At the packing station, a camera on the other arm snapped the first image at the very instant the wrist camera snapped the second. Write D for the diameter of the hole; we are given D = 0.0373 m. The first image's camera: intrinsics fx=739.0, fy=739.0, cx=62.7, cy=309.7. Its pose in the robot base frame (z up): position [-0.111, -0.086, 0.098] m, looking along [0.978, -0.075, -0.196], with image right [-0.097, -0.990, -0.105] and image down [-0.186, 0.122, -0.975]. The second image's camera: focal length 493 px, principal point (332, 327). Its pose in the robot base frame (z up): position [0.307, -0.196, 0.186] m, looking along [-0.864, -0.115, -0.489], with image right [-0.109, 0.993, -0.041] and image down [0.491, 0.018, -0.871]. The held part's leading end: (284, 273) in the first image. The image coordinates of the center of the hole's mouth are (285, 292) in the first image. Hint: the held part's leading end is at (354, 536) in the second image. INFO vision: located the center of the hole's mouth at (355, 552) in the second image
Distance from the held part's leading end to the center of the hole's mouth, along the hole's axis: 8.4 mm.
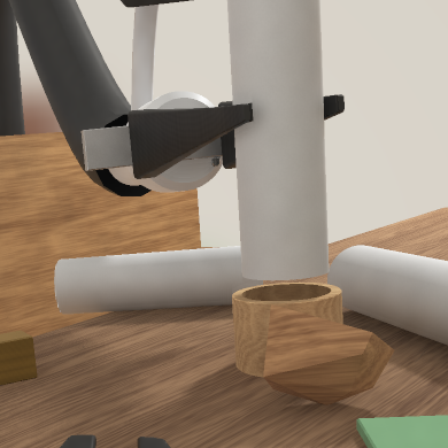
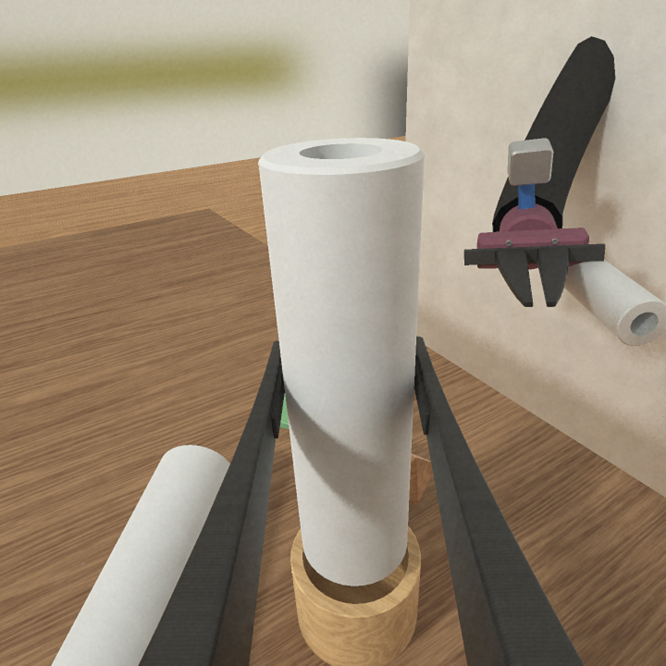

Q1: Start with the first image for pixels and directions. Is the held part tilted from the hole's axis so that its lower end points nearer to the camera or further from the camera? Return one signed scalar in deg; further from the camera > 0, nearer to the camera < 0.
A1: -0.4
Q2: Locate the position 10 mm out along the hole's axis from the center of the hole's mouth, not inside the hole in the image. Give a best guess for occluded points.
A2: (284, 269)
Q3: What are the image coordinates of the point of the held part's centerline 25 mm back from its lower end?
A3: (282, 215)
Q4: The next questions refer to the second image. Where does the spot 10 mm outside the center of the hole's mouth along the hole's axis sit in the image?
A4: (354, 533)
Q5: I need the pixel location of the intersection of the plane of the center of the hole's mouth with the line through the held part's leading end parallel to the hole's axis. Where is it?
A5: (354, 552)
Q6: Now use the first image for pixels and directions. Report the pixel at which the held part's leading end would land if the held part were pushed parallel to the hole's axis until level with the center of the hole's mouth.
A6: (285, 292)
